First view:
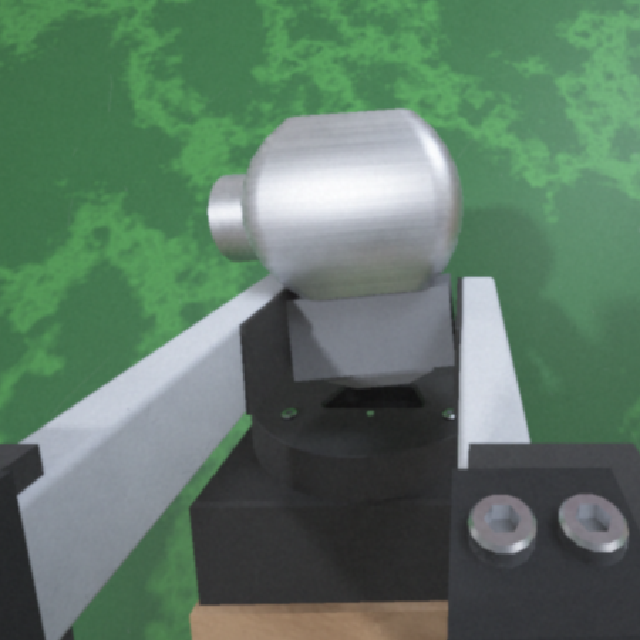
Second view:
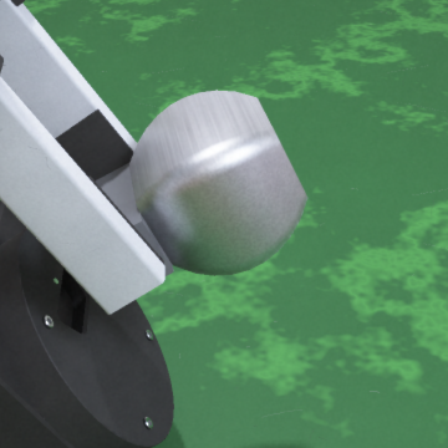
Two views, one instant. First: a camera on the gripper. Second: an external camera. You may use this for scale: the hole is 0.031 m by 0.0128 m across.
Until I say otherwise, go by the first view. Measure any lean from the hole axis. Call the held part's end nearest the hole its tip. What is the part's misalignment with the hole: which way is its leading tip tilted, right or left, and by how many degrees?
Right, 5 degrees
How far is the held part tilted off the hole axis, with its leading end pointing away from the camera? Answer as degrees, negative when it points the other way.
-9
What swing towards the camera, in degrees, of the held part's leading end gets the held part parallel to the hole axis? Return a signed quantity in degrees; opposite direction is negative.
-9
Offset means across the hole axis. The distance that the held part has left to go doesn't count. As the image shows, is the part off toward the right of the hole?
Yes
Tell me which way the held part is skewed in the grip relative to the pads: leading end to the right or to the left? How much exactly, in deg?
Right, 6°
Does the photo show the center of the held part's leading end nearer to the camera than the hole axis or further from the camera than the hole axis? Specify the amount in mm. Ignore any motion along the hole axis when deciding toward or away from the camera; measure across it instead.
Nearer, 18.2 mm
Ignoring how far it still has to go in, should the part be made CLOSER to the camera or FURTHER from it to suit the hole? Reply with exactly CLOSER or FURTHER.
FURTHER
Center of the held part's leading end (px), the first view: [385, 381]
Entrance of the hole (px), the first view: [376, 394]
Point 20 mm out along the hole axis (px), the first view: [376, 337]
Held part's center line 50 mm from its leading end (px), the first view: [367, 205]
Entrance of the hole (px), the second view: [74, 301]
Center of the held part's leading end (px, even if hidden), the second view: [76, 253]
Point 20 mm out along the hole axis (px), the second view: [121, 272]
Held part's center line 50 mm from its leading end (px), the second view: [215, 181]
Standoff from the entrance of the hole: 15.1 mm
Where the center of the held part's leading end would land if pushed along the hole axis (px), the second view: [39, 276]
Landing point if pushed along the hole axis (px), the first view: [385, 429]
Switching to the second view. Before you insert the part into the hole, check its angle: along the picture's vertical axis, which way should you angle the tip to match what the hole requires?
Down
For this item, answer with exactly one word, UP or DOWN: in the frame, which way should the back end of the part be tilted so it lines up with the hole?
UP
